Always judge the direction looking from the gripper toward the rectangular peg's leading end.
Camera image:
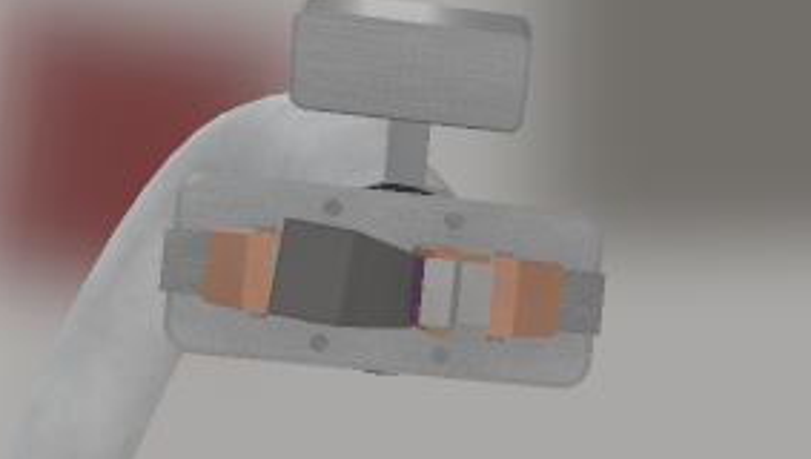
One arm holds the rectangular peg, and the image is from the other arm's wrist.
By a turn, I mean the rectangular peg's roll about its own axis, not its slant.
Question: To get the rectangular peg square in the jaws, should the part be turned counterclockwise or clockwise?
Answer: Clockwise
